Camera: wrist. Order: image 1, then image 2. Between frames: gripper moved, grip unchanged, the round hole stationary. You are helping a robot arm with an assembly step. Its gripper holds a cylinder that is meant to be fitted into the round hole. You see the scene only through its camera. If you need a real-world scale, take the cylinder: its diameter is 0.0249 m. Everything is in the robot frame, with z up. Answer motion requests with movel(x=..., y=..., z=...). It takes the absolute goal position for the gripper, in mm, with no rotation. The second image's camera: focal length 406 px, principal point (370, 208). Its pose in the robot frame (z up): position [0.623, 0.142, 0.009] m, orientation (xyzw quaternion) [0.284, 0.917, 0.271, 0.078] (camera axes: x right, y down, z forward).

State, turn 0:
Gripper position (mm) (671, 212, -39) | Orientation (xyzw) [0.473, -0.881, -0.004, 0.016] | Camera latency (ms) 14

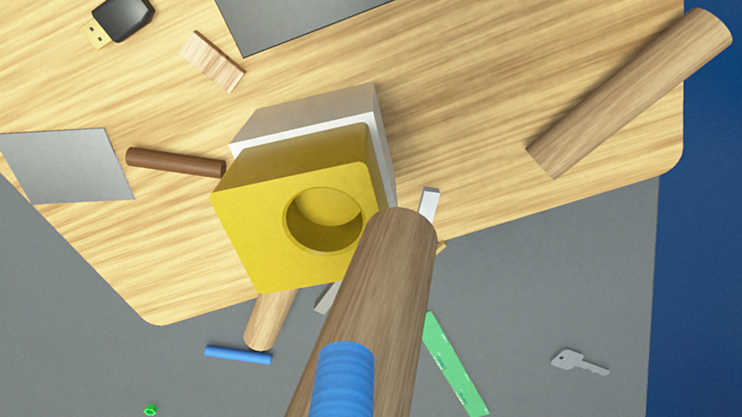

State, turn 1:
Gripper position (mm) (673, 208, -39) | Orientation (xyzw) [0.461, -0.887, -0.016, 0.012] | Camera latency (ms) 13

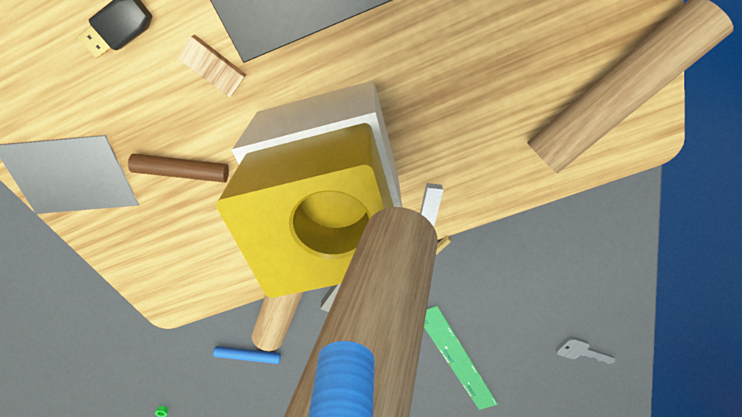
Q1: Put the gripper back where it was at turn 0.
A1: movel(x=671, y=212, z=-39)
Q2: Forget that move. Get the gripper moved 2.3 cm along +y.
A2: movel(x=673, y=231, z=-39)
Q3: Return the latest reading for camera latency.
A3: 13 ms
